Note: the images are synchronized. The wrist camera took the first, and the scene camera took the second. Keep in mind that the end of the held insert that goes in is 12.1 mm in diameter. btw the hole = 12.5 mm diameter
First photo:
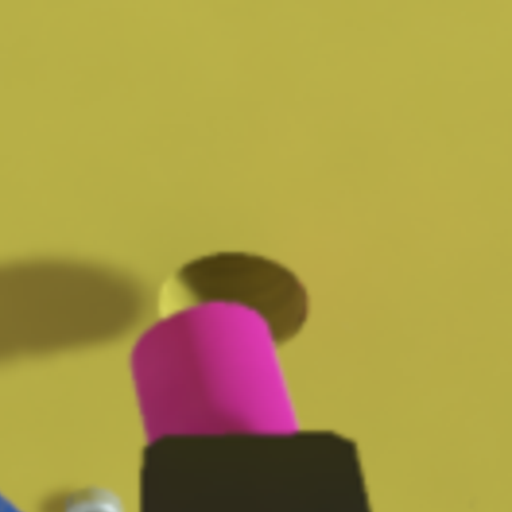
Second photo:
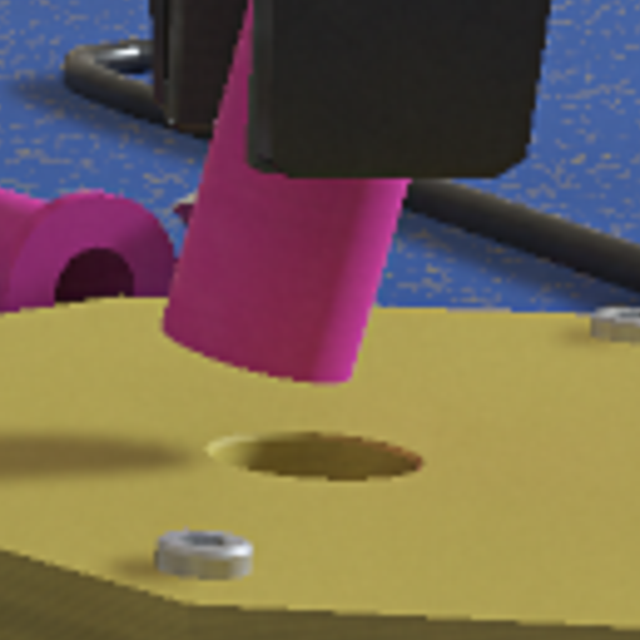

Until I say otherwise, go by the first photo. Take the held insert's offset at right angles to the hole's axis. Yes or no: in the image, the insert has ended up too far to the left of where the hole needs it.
Yes
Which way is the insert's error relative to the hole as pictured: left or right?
Left
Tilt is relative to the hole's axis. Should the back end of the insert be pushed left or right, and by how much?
Left, 11.2°
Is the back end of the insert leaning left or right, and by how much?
Right, 11.2°
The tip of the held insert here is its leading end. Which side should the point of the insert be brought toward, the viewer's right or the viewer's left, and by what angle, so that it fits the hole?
The viewer's right, 11.2°
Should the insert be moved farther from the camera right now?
Yes
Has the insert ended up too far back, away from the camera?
No
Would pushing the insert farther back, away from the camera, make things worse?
No
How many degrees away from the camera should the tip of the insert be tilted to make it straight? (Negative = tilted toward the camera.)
5.1°
